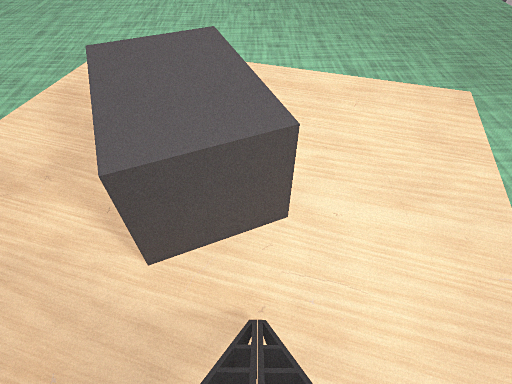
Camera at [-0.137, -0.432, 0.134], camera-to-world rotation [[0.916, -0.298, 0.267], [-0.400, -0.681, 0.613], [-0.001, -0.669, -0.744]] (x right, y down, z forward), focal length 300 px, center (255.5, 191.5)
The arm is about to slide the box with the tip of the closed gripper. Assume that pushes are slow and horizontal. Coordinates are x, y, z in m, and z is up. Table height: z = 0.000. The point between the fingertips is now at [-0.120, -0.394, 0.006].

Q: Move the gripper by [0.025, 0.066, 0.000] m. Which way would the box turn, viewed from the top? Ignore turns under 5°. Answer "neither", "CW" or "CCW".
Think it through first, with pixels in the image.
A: The push goes from [257, 325] to [251, 196].
In the image, it goes mostly up.
The center of mass is at [185, 130]. Projected to the push's height, it's at [192, 162].
The push's line passes right of the center of mass.
Pushing up, right of the center of mass, turns it counterclockwise.
Answer: CCW

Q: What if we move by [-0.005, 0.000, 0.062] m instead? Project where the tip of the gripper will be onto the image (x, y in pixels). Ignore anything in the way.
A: [240, 249]

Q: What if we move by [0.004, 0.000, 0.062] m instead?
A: [272, 237]

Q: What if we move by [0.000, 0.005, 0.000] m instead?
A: [252, 314]

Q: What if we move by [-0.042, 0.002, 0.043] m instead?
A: [111, 327]
